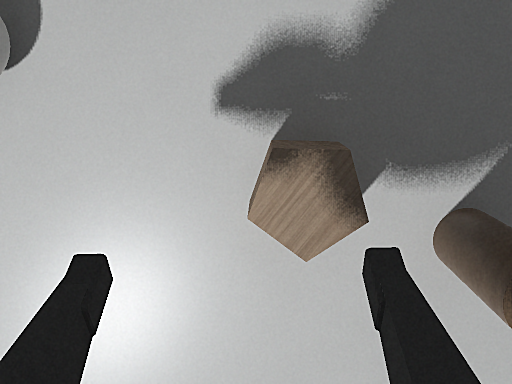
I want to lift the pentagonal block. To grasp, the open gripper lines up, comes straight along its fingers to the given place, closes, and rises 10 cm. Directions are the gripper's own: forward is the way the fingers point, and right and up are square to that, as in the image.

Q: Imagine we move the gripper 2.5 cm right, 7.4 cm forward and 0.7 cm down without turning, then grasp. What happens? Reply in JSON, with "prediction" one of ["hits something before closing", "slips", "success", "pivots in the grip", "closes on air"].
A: {"prediction": "success"}
